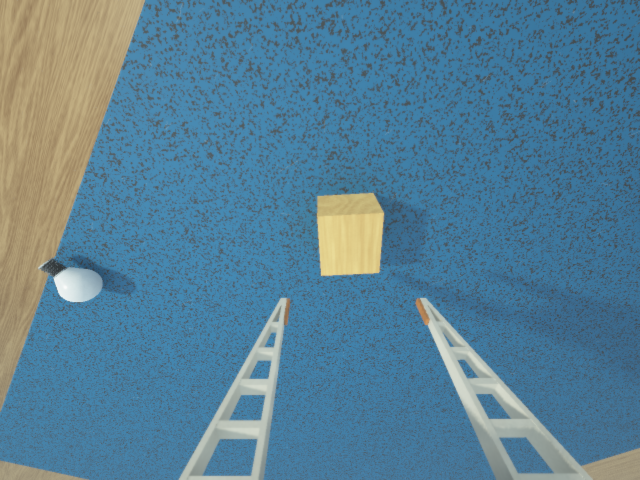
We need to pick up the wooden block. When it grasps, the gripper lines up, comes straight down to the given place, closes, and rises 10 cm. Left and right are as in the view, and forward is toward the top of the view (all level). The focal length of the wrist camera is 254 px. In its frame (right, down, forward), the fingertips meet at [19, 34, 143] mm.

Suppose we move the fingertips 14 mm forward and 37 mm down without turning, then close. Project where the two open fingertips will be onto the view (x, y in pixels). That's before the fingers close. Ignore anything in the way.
[294, 245] and [401, 245]

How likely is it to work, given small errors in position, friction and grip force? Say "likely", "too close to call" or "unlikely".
likely
